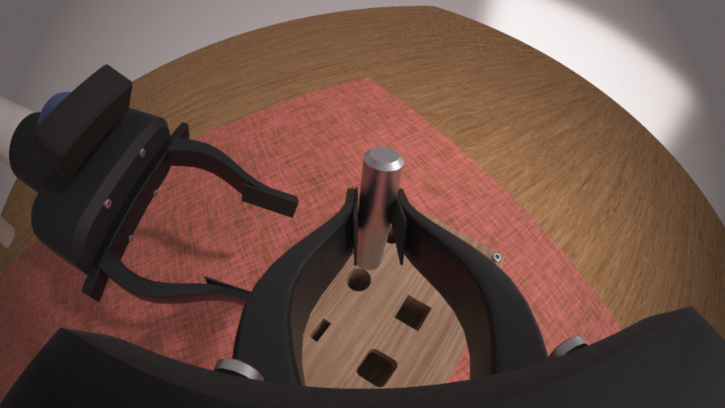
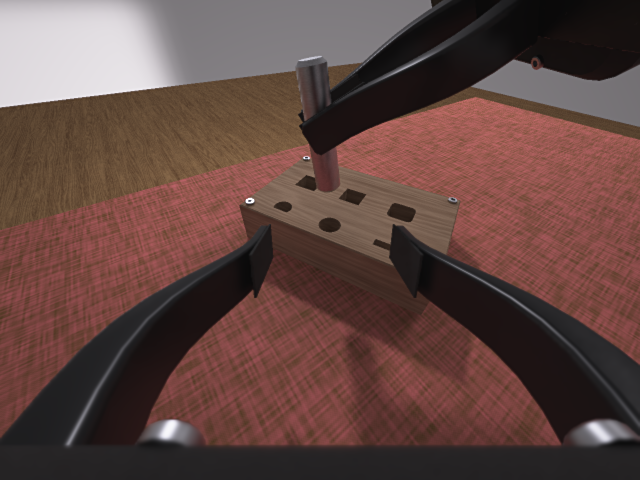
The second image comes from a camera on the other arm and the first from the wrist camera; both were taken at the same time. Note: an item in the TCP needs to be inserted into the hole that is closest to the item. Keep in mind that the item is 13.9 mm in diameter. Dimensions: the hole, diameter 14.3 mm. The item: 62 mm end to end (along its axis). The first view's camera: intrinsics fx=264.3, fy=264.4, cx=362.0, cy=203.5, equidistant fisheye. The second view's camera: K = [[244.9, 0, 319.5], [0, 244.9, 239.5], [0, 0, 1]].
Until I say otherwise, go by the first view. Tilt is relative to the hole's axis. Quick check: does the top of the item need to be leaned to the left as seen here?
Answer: Yes.

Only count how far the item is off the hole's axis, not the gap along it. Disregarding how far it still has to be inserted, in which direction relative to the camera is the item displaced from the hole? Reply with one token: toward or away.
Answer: away

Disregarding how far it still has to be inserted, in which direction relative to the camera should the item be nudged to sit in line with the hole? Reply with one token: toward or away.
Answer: toward

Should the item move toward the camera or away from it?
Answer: toward

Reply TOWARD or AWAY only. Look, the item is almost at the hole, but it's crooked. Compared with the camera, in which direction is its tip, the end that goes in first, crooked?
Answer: TOWARD

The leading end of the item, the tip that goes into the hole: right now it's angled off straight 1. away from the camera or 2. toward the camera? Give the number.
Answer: 2

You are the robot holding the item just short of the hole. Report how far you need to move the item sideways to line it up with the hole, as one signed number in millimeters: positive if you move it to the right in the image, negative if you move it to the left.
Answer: -5 mm
